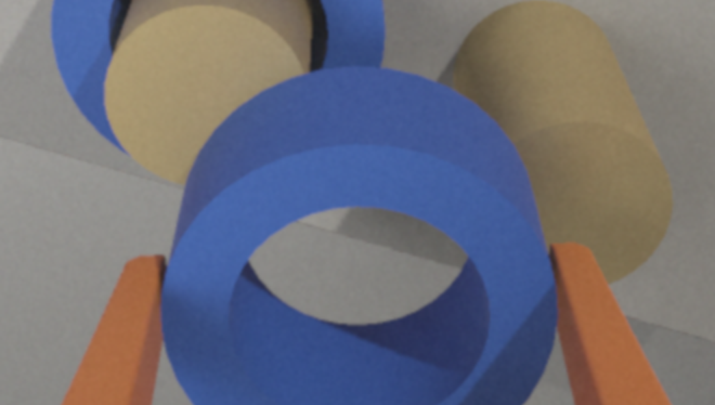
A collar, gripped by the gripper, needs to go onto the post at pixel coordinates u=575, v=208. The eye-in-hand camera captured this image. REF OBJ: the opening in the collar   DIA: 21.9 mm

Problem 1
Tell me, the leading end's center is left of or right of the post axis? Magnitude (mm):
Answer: 20.3 mm left
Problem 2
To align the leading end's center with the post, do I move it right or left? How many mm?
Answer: 20.3 mm right
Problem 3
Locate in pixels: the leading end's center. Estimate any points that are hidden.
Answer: (358,225)
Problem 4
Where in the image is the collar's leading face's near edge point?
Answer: (326,67)
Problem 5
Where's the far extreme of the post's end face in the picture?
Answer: (586,290)
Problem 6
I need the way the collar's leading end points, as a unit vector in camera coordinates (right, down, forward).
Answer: [-0.01, -0.36, 0.93]
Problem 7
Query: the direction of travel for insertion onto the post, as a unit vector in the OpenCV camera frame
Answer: [-0.02, -0.36, 0.93]
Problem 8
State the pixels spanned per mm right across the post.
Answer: 10.7
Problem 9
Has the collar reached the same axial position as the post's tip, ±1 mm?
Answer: yes
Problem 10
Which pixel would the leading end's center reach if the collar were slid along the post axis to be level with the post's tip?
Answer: (358,224)
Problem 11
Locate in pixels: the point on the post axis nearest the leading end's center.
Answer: (575,210)
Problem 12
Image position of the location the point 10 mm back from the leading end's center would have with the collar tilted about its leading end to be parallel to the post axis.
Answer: (359,287)
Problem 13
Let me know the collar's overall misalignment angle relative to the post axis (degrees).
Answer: 0
